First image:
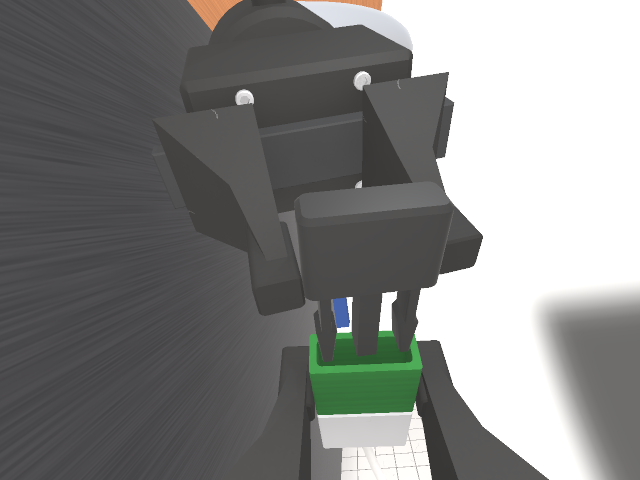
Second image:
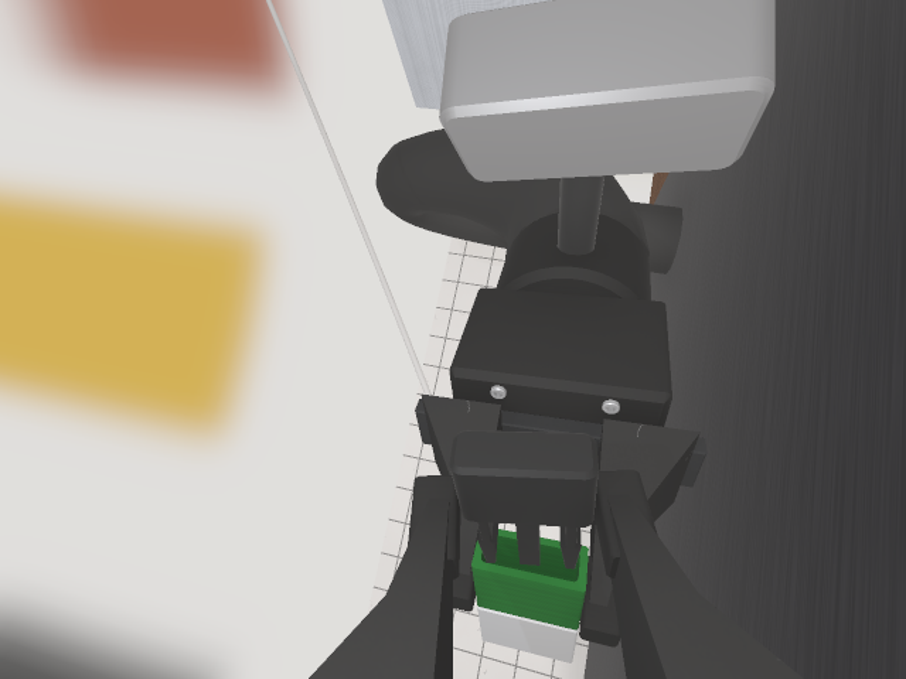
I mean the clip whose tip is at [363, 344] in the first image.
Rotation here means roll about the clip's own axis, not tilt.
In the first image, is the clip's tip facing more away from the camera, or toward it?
Away

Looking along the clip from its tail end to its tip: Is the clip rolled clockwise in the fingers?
Yes

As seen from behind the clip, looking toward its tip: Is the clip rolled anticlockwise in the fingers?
No
